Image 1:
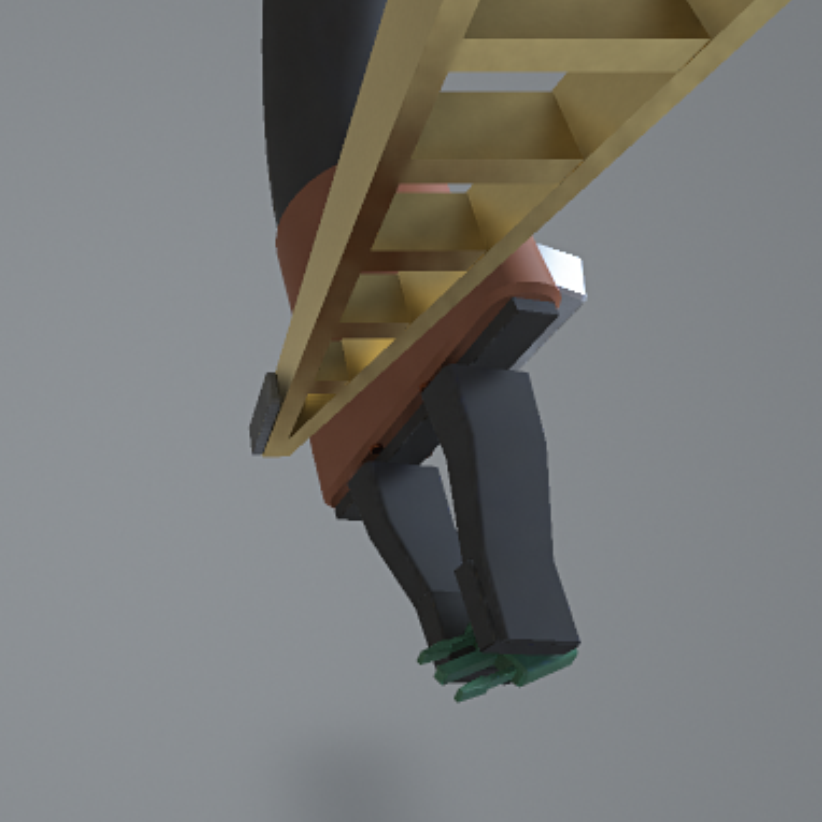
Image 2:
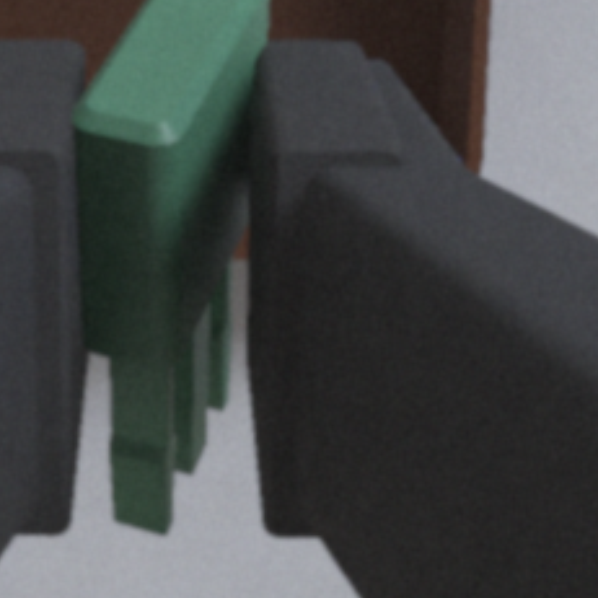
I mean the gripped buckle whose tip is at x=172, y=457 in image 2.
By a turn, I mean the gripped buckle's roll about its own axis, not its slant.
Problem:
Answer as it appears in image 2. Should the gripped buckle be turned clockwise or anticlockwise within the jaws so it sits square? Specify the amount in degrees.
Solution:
Anticlockwise, 20°

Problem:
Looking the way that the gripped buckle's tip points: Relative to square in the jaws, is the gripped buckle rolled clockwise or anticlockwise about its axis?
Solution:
Clockwise
